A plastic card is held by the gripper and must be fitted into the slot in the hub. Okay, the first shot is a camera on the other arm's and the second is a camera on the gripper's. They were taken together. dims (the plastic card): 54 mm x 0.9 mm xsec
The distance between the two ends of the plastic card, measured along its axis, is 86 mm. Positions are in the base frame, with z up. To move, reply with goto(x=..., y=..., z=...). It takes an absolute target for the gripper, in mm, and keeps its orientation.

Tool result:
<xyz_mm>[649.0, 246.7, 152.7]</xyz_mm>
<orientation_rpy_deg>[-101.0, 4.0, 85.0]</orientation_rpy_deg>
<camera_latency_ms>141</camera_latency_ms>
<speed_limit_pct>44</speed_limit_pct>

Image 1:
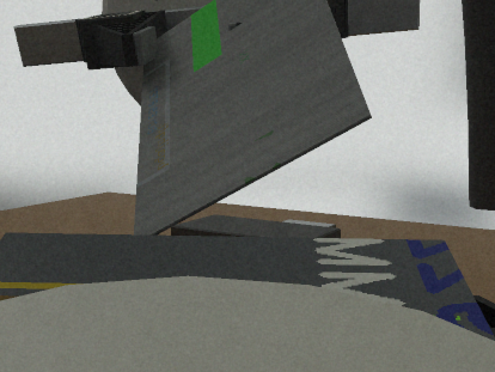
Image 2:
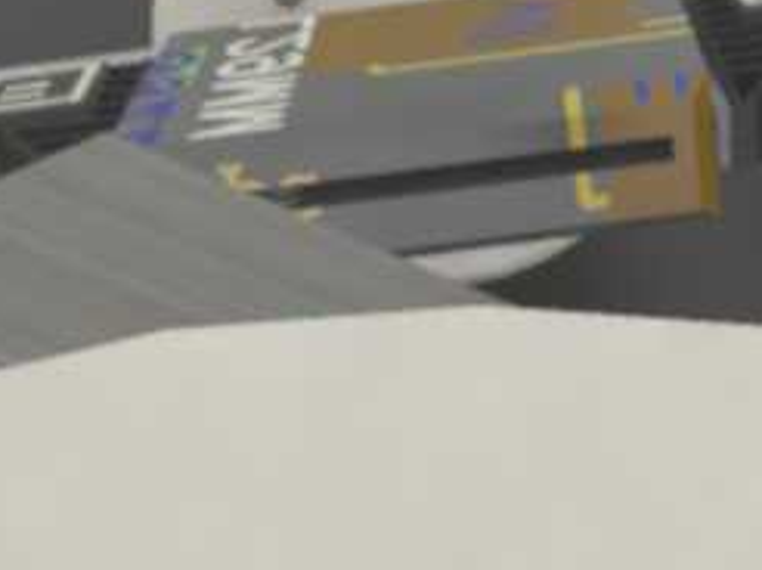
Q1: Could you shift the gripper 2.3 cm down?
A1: goto(x=649.0, y=246.7, z=129.7)
